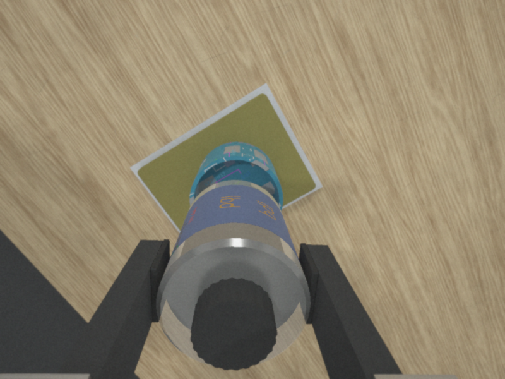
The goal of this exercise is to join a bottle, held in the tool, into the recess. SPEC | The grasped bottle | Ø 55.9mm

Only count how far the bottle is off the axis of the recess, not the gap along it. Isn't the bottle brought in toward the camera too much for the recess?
No
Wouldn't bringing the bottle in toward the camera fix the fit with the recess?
Yes
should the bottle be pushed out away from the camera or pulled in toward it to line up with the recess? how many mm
pulled in toward the camera, 2 mm
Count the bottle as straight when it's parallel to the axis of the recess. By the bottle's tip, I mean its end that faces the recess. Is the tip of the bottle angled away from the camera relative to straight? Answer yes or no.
yes
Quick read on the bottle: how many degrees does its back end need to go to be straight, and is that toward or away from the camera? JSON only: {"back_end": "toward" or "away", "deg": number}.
{"back_end": "away", "deg": 2}
